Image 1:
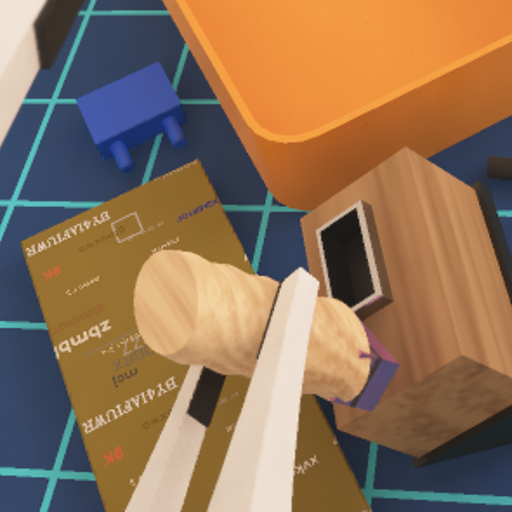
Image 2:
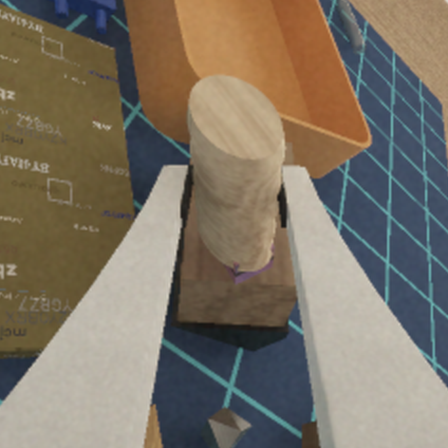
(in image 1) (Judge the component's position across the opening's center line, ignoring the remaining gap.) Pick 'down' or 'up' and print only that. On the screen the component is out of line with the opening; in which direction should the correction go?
up
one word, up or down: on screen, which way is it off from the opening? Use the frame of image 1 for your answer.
down
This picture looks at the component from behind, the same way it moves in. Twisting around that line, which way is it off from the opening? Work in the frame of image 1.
Counterclockwise.
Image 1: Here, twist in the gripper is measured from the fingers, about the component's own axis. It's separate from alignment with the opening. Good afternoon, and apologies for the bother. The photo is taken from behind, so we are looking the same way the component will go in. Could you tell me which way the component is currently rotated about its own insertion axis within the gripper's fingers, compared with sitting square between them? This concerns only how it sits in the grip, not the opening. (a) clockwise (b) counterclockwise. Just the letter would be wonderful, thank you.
b
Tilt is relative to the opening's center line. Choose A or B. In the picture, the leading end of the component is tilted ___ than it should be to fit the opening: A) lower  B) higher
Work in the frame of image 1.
B
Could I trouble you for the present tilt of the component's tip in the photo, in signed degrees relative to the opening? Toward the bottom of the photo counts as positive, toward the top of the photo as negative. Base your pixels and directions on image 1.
-5°
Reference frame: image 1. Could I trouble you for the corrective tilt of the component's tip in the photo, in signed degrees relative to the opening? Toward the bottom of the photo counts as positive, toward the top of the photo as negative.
+5°
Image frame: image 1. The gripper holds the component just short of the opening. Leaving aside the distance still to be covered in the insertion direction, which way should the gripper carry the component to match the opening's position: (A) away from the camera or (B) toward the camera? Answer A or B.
A
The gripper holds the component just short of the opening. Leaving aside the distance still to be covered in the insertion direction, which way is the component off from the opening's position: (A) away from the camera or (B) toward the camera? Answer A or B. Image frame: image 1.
B
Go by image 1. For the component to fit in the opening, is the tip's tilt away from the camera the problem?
No
